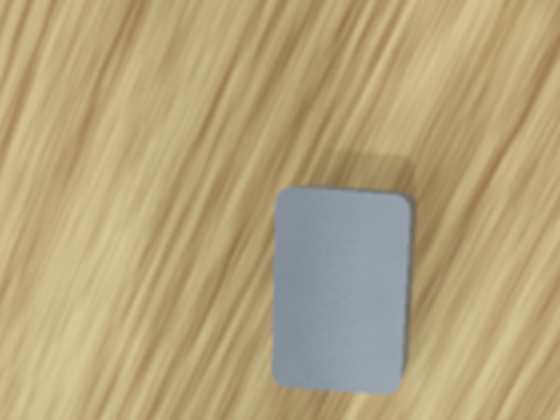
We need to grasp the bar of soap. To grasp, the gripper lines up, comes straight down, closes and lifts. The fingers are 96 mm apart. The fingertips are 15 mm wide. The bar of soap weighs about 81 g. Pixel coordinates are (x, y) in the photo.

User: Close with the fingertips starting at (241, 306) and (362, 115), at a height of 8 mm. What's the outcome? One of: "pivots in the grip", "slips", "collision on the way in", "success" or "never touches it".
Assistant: slips
